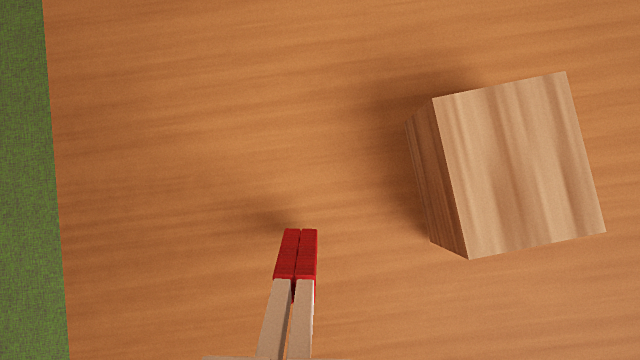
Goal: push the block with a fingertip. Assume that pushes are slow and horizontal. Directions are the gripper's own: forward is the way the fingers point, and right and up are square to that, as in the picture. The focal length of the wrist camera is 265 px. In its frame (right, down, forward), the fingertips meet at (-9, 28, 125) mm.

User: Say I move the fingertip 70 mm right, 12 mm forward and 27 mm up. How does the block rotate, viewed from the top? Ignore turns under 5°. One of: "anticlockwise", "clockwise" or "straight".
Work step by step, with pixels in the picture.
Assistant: The push goes from (301, 240) to (450, 181).
In the picture, it goes mostly right.
The center of mass is at (488, 168). Projected to the push's height, it's at (481, 169).
The push's line passes through the center of mass.
Pushing right, through the center of mass, slides it with almost no turn.
Answer: straight

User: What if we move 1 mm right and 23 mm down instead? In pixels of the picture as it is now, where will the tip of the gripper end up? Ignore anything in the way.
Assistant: (303, 279)

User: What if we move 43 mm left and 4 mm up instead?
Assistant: (209, 230)

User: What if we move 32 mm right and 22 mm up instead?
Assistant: (374, 200)

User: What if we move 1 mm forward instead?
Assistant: (301, 239)
